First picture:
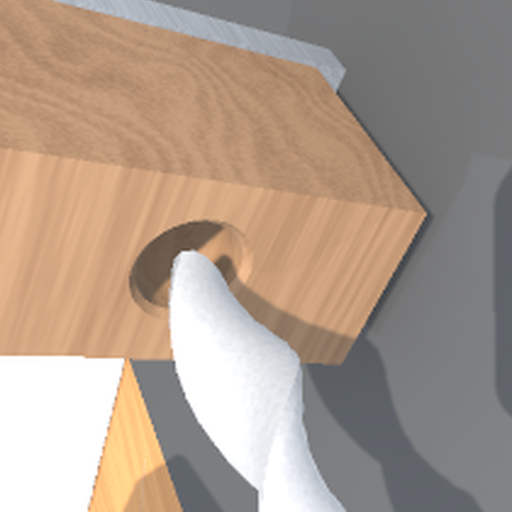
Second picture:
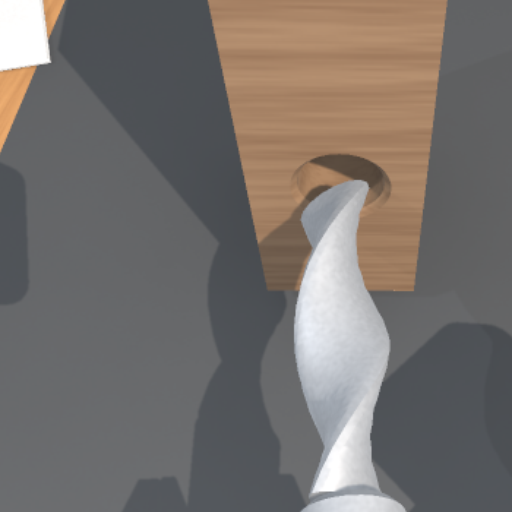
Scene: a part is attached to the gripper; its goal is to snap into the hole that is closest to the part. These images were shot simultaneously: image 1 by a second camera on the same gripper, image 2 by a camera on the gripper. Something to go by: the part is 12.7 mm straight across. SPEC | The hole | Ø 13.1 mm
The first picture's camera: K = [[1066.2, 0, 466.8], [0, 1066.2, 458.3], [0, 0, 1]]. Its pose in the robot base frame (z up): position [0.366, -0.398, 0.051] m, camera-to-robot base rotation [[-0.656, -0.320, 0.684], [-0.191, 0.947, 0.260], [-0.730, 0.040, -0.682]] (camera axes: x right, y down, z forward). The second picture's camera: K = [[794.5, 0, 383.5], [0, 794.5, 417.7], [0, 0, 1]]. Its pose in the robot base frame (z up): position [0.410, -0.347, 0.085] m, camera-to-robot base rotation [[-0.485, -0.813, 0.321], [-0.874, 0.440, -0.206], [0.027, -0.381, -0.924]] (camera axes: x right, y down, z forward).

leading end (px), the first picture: [202, 291]
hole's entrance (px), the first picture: [192, 272]
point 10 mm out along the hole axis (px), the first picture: [225, 329]
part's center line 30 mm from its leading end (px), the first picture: [286, 470]
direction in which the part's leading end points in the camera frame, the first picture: [-0.42, -0.69, 0.59]
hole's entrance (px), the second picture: [340, 188]
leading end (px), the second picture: [334, 204]
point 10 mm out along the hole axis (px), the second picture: [340, 245]
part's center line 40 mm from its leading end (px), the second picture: [347, 443]
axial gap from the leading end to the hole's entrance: 2.2 mm
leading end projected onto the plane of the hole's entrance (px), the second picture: [334, 192]
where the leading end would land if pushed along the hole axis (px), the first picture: [196, 279]

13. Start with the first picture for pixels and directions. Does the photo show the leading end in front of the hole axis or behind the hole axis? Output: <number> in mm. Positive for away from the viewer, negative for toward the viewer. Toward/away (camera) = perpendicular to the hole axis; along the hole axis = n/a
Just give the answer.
1.2

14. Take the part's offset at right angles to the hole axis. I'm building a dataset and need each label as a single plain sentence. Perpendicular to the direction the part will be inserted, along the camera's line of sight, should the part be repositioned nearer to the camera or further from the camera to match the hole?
It should be repositioned nearer to the camera.

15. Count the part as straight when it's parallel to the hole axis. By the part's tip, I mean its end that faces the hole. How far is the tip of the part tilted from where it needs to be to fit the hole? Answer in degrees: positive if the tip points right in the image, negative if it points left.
+2.8°

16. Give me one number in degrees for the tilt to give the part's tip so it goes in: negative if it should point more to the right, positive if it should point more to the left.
+2.8°

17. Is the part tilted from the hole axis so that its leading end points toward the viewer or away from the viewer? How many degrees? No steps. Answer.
away, 7.0°

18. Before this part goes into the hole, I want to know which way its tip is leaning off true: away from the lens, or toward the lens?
Away from the lens

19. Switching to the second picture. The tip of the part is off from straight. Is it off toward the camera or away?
away

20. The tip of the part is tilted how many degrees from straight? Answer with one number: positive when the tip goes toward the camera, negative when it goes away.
-6.9°
